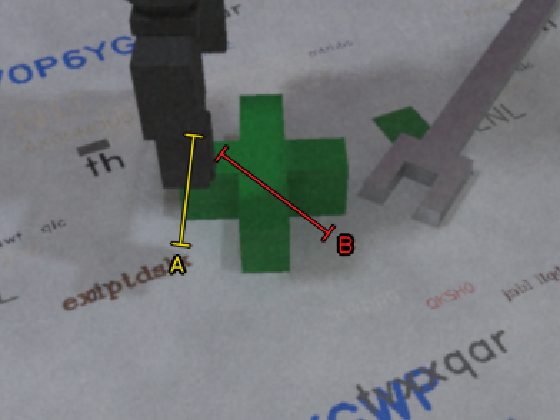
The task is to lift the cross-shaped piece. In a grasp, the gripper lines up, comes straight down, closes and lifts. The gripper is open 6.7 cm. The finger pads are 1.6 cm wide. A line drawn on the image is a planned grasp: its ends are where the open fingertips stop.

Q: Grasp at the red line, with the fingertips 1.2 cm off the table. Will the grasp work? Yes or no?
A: Yes
